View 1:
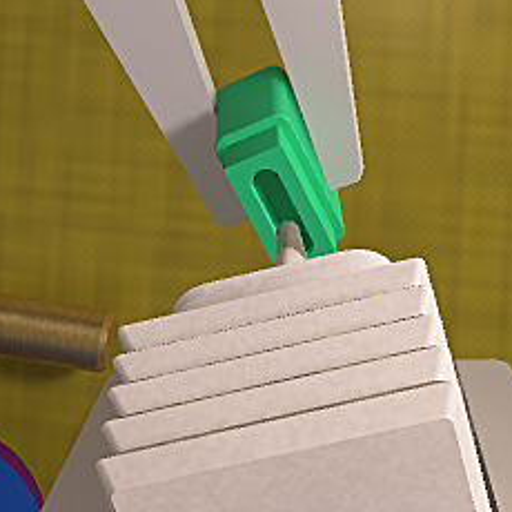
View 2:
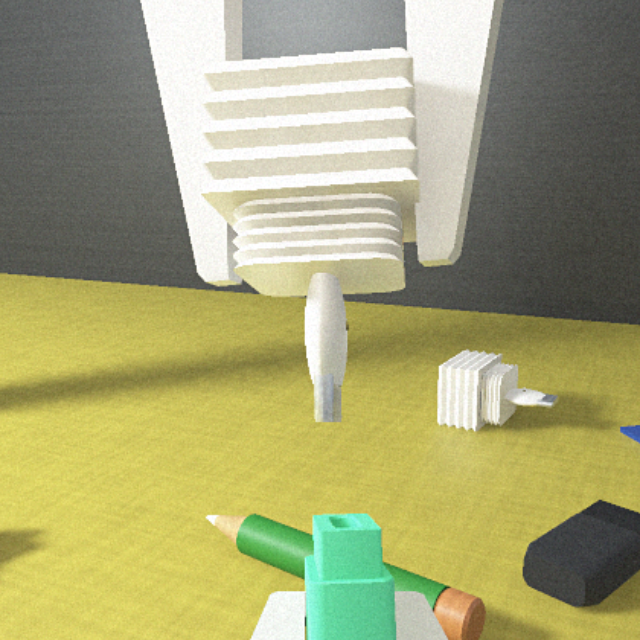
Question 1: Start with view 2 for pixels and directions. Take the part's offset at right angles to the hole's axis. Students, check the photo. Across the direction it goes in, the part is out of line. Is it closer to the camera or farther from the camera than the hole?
Closer

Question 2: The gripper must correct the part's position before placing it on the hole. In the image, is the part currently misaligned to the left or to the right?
To the left

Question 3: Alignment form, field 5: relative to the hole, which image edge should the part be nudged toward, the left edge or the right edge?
Right edge

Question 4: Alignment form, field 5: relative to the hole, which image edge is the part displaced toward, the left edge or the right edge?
Left edge
